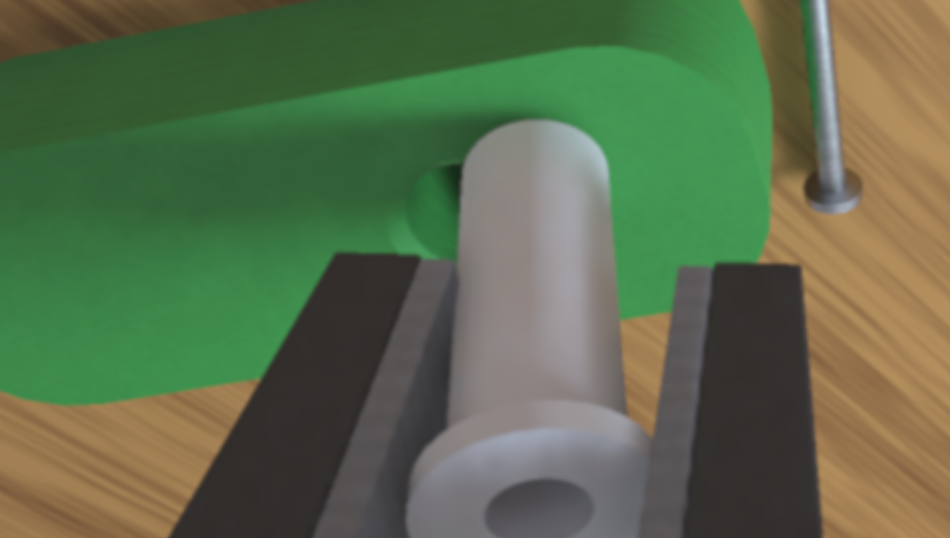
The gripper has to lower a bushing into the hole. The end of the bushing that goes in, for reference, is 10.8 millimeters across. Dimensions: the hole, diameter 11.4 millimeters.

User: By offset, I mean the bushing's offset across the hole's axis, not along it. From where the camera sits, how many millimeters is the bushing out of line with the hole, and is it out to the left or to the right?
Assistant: 3.5 mm, to the right

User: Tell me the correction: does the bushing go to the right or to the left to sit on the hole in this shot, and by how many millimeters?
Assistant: To the left, 3.5 millimeters

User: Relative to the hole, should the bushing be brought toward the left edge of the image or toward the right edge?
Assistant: It should be brought toward the left edge.

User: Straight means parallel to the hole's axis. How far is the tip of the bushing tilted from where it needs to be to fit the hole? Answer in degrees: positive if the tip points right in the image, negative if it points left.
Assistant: -9°

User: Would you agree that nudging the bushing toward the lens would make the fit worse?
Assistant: Yes

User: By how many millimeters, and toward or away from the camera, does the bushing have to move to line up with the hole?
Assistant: 7.6 mm away from the camera.

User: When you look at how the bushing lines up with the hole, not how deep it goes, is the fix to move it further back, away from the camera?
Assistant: Yes
